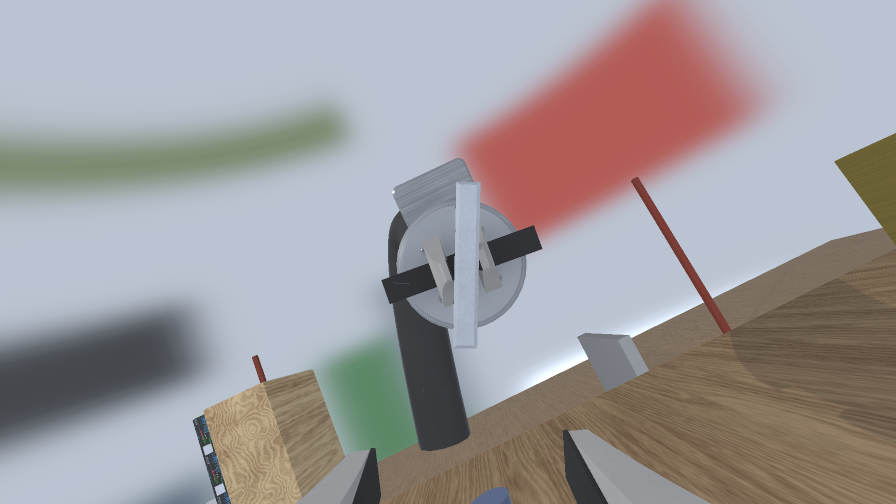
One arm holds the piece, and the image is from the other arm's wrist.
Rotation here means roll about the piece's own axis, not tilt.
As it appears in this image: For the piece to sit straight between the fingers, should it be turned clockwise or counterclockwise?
counterclockwise
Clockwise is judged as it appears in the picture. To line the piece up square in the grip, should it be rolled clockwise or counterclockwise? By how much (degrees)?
counterclockwise, 21°
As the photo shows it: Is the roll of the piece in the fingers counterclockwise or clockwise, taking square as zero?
clockwise
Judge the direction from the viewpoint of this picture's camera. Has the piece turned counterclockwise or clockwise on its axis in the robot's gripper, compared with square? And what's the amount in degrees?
clockwise, 21°
